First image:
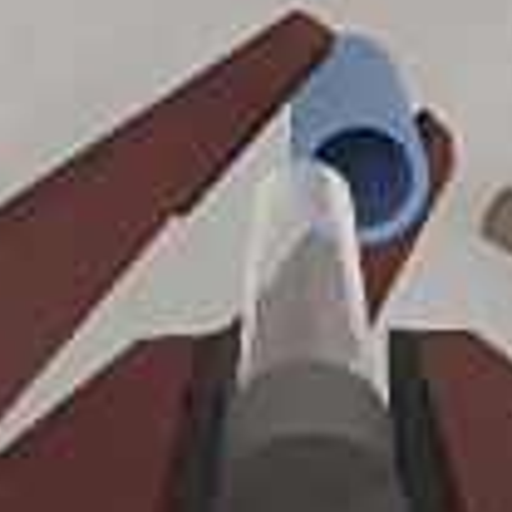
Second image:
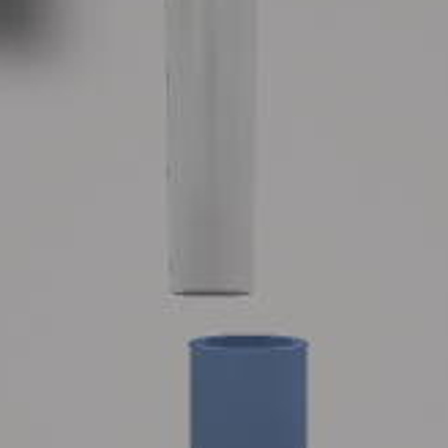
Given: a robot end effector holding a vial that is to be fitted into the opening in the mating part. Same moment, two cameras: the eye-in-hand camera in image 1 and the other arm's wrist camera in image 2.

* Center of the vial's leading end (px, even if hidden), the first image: (302, 204)
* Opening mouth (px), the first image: (359, 178)
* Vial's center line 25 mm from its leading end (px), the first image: (304, 292)
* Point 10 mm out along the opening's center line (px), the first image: (364, 206)
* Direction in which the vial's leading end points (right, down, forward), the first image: [-0.01, -0.17, 0.98]
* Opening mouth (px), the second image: (248, 341)
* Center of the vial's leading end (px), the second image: (212, 293)
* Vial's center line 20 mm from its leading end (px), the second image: (211, 125)
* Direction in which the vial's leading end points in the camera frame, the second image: [0.00, 0.99, 0.16]
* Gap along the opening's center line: 6.7 mm
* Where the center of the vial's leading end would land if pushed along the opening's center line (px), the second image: (212, 347)
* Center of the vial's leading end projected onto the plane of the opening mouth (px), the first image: (301, 185)

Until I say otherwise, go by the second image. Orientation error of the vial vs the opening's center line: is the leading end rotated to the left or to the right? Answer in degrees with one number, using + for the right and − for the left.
0

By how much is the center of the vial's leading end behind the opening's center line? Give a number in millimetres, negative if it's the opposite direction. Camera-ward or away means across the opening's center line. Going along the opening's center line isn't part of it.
-4.8

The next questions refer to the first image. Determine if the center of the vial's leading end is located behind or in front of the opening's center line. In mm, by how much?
Behind, 0.3 mm
